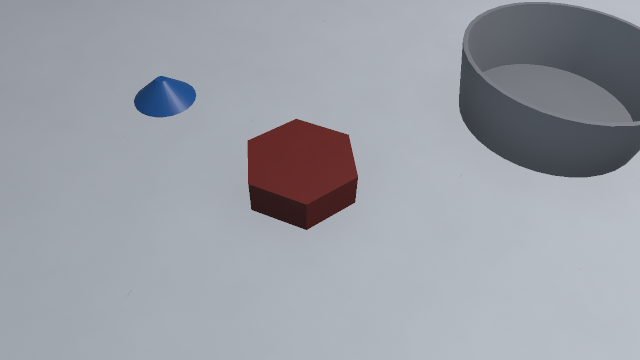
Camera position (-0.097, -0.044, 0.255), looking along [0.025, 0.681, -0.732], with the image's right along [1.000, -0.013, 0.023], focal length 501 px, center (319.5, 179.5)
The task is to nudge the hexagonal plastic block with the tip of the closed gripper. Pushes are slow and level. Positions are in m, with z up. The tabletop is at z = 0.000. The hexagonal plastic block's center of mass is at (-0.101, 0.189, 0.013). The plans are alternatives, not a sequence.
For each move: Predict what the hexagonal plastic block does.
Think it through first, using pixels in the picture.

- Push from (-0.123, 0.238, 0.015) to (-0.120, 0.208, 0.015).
Center of mass: (301, 171)
Path: (271, 120) to (273, 148)
Looking along the push, its line passes 0.018 m right of the center of mass.
Pushing on the right turns it counterclockwise.
Answer: It slides, and turns counterclockwise by about 15° (seen from above).

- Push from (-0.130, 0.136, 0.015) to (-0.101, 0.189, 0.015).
Center of mass: (301, 171)
Path: (251, 233) to (301, 169)
The line of the push goes through the center of mass.
That leaves almost no lever to turn it.
Answer: It slides along with almost no turn.

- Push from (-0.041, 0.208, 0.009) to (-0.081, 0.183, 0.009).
Center of mass: (301, 171)
Path: (386, 155) to (330, 182)
Looking along the push, its line passes 0.016 m left of the center of mass.
Pushing on the left turns it clockwise.
Answer: It slides, and turns clockwise by about 20° (seen from above).

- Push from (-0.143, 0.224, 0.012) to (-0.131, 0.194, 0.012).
Center of mass: (301, 171)
Path: (242, 136) to (256, 165)
Looking along the push, its line passes 0.026 m right of the center of mass.
Pushing on the right turns it counterclockwise.
Answer: It slides, and turns counterclockwise by about 15° (seen from above).

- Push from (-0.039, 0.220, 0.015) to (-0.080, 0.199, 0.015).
Center of mass: (301, 171)
Path: (389, 138) to (332, 158)
The line of the push goes through the center of mass.
That leaves almost no lever to turn it.
Answer: It slides along with almost no turn.

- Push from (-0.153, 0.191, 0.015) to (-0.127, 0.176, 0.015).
Center of mass: (301, 171)
Path: (222, 166) to (261, 183)
Looking along the push, its line passes 0.024 m right of the center of mass.
Pushing on the right turns it counterclockwise.
Answer: It slides, and turns counterclockwise by about 15° (seen from above).

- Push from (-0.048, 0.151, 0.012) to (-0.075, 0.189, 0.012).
Center of mass: (301, 171)
Path: (385, 215) to (340, 171)
Looking along the push, its line passes 0.021 m right of the center of mass.
Pushing on the right turns it counterclockwise.
Answer: It slides, and turns counterclockwise by about 15° (seen from above).

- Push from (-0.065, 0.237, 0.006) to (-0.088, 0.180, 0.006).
Center of mass: (301, 171)
Path: (350, 131) to (320, 188)
Looking along the push, its line passes 0.016 m left of the center of mass.
Pushing on the left turns it clockwise.
Answer: It slides, and turns clockwise by about 35° (seen from above).
